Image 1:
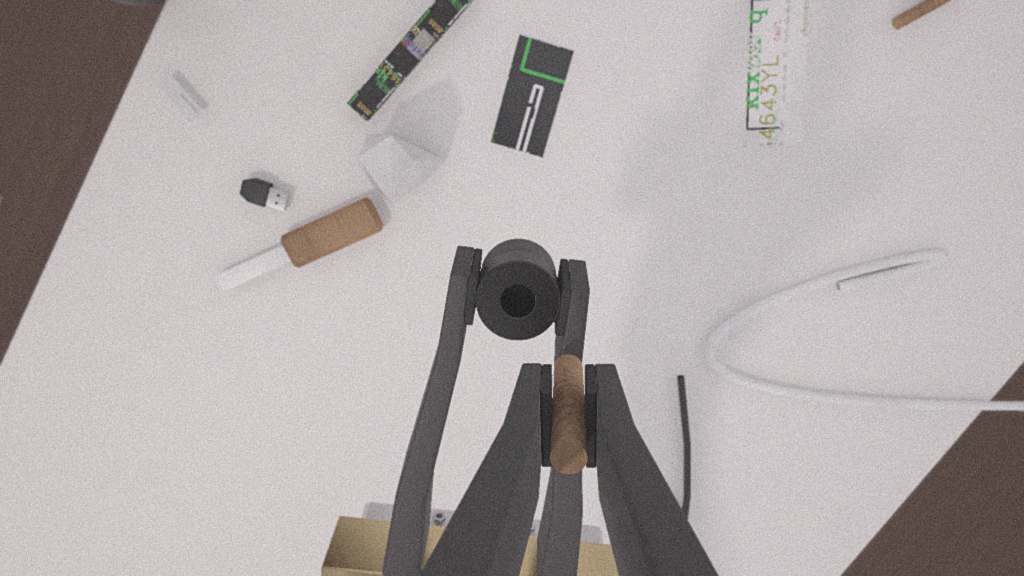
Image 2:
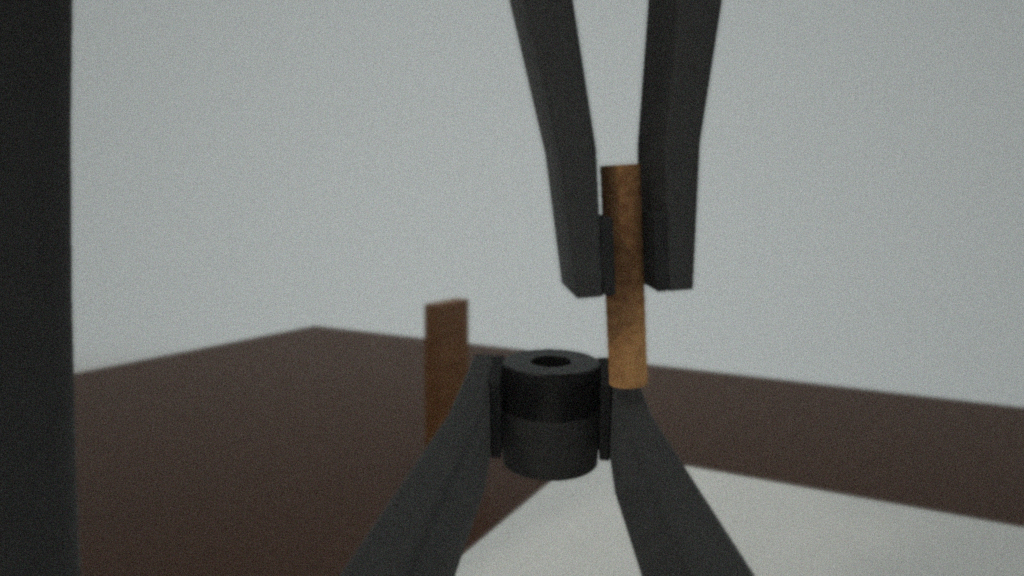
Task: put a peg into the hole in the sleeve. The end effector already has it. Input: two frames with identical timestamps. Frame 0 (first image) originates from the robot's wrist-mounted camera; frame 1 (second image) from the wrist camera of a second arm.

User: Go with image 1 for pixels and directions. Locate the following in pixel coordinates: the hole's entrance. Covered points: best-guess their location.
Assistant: [518, 301]
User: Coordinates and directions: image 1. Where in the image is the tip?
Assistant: [568, 367]
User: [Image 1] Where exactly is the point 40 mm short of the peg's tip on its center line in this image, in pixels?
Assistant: [568, 448]
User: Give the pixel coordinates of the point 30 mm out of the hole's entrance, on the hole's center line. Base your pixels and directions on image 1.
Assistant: [517, 347]
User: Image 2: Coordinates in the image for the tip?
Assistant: [628, 382]
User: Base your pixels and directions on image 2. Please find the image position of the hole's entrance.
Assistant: [551, 361]
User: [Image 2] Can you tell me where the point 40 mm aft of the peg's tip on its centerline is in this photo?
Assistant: [620, 184]
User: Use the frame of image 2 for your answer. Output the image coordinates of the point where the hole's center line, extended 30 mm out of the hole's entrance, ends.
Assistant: [552, 229]
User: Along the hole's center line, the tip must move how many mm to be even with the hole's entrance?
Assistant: 0.4 mm
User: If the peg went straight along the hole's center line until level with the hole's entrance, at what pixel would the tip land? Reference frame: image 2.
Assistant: [628, 384]
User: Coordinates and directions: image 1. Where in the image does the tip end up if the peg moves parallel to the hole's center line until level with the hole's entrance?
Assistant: [568, 366]
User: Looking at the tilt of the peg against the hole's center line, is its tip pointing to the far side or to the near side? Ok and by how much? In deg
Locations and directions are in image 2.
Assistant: far side, 0.9°
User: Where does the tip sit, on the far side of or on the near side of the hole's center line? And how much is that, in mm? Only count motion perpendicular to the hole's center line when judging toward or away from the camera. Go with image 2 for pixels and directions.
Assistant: near side, 15.8 mm
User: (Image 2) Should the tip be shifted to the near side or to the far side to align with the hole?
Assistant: far side
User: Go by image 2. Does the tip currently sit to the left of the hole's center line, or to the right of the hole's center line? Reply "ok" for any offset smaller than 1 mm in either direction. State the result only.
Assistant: right
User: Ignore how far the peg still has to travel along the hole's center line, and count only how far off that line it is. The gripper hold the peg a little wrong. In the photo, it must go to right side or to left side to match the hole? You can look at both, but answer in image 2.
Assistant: Left side
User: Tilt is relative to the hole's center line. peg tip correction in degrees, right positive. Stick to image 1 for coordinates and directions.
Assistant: -3.8
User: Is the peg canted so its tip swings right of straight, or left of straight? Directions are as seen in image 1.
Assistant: Right
